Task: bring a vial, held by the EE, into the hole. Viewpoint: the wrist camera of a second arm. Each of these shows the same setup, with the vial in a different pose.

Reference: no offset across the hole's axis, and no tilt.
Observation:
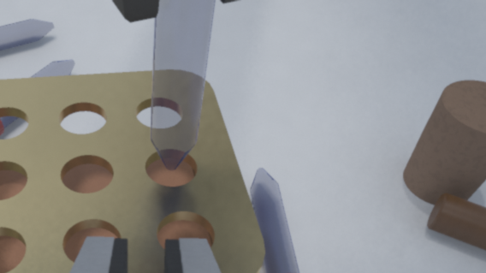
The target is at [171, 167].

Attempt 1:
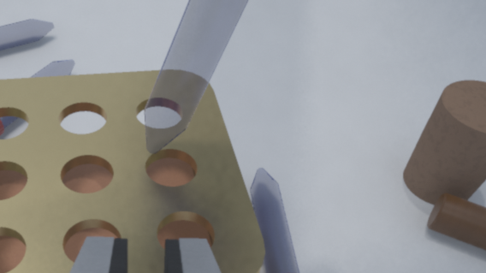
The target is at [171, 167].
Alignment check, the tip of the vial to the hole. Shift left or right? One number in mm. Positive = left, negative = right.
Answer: -5.2

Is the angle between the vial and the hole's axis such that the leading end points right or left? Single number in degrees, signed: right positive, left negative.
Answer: -18
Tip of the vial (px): [151, 150]

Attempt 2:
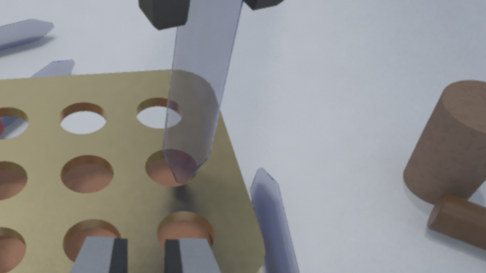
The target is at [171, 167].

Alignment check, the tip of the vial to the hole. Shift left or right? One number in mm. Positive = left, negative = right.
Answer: 2.8

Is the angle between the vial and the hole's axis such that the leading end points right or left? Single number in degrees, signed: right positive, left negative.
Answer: -2
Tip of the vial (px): [181, 180]

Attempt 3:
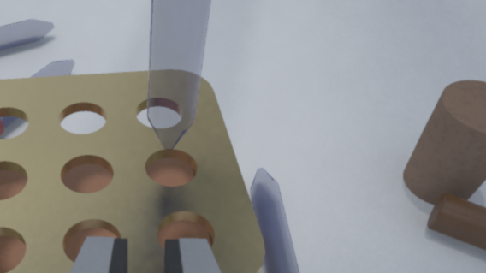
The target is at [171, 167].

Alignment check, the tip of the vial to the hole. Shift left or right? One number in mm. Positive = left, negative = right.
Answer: -1.1

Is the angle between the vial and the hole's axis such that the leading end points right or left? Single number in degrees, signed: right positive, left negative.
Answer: 0
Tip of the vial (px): [168, 145]

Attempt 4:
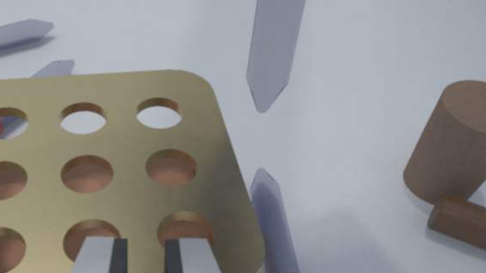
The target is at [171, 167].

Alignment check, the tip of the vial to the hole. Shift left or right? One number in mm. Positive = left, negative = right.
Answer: 21.0

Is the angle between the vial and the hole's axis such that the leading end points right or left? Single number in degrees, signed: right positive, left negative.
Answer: 3
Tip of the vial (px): [261, 110]

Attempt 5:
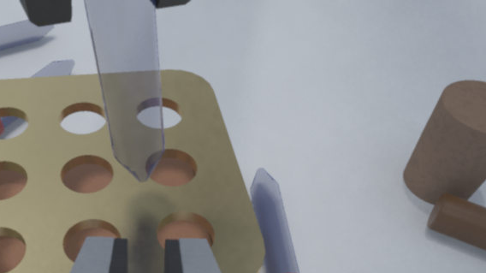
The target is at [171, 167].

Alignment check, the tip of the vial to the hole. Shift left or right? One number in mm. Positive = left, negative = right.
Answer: -6.7

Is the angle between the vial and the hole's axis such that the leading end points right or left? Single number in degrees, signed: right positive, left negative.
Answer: 5
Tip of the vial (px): [142, 177]

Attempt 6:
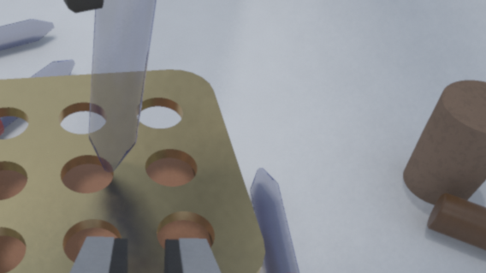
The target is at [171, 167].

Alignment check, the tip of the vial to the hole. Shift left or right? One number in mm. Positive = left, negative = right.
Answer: -15.4

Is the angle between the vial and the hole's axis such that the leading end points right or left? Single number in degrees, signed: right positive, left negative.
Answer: -6
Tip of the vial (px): [109, 168]

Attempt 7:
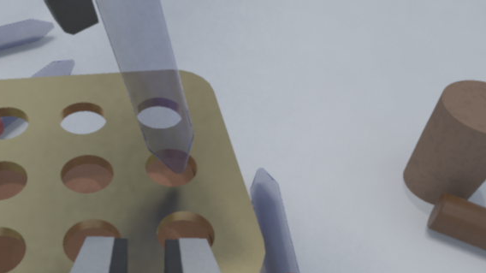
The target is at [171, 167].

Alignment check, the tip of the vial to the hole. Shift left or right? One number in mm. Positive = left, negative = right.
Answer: 2.1

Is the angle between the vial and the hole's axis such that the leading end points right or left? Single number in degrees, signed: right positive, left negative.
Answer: 16
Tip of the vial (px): [179, 169]
